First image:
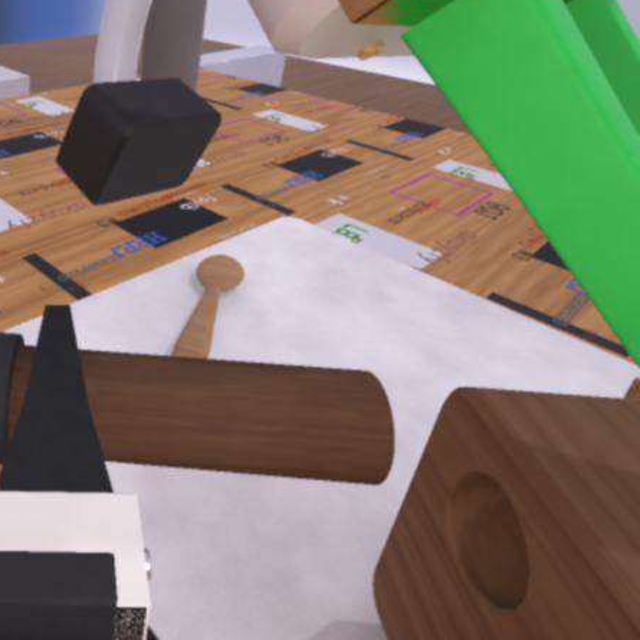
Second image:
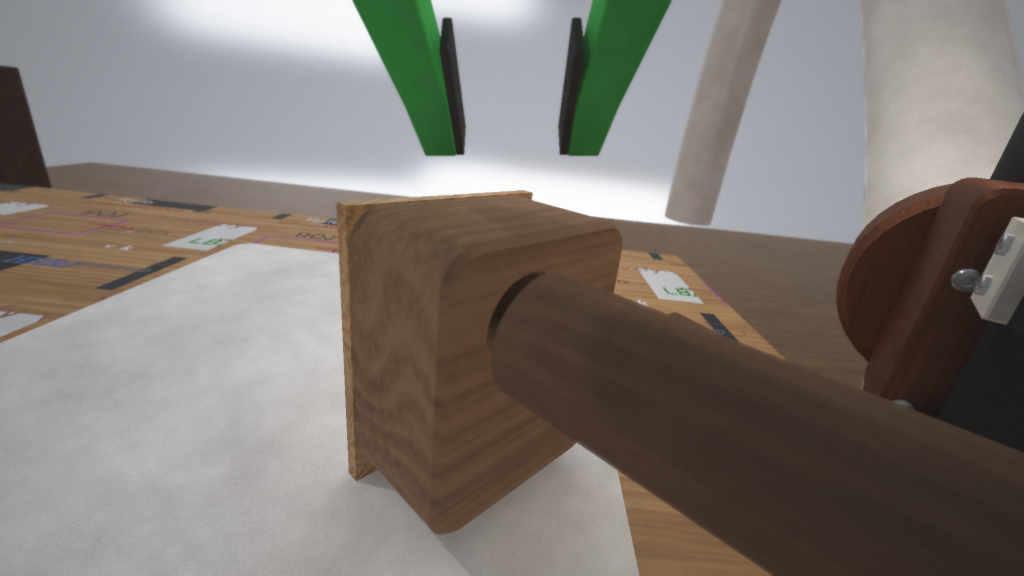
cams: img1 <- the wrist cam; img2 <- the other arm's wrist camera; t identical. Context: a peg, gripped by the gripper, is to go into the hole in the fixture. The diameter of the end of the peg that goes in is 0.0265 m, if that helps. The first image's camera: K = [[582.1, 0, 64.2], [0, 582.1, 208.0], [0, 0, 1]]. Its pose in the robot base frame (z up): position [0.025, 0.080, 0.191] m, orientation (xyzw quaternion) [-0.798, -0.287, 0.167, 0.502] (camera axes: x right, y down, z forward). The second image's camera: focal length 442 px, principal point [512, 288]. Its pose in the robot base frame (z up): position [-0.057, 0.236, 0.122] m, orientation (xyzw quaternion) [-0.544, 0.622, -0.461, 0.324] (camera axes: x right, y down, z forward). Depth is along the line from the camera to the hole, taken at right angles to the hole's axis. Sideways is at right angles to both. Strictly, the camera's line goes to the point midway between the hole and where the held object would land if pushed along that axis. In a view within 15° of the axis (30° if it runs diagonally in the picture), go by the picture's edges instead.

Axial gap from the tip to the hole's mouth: 20.0 mm
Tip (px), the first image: [368, 425]
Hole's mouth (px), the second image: [526, 322]
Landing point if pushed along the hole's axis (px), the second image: [473, 301]
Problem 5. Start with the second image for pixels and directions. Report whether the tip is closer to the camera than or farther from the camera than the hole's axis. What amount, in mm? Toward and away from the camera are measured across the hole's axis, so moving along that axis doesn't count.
22.2 mm closer
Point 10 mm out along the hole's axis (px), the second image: [555, 336]
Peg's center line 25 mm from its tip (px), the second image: [652, 394]
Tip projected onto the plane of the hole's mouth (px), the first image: [452, 432]
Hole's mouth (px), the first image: [482, 536]
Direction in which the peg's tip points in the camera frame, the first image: [1.00, 0.06, -0.07]
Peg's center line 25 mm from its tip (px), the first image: [264, 417]
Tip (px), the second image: [539, 335]
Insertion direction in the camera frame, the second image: [-0.71, -0.32, 0.63]
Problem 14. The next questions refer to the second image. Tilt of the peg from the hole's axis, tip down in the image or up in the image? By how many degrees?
0.0°
